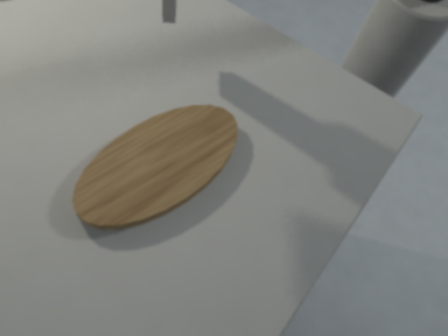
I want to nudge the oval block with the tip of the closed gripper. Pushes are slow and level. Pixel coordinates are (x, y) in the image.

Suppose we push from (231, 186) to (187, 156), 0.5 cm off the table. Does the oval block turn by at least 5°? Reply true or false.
true
